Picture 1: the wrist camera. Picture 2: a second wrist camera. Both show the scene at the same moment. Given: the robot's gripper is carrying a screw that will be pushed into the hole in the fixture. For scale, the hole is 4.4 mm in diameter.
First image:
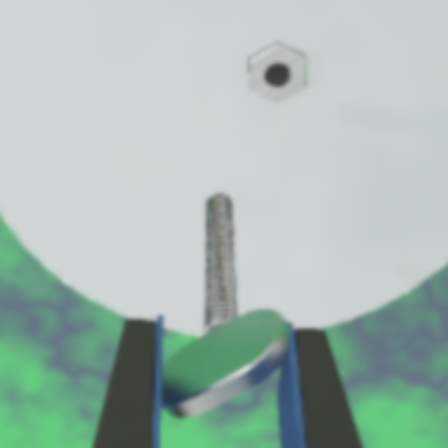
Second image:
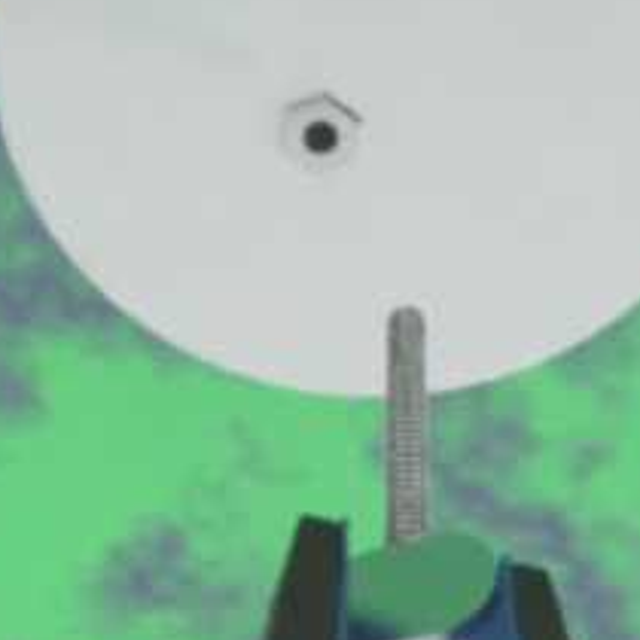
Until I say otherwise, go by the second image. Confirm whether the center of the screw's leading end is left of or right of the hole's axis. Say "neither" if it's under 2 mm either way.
right

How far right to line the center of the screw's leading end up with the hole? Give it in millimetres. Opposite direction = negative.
-9.8

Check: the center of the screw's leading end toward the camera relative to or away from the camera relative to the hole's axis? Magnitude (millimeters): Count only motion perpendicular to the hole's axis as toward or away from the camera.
away, 2.2 mm

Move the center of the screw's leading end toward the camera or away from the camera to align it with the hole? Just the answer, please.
toward

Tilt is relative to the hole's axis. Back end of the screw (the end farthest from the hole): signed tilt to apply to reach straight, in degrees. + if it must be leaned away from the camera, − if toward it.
-6°

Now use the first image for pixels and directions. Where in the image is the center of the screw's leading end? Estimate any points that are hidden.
(218, 204)

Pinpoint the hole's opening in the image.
(277, 75)

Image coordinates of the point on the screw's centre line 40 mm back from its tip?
(222, 362)

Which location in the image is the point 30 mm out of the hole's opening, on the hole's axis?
(288, 171)

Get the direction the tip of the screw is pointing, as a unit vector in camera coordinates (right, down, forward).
[0.08, -0.49, 0.87]

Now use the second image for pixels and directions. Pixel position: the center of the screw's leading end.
(406, 319)

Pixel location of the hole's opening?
(320, 137)

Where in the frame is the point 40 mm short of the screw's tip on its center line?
(406, 599)

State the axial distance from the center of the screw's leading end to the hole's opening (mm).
39.1 mm

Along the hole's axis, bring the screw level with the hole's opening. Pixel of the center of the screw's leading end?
(401, 154)

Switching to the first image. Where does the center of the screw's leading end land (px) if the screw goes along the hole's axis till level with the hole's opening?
(214, 74)
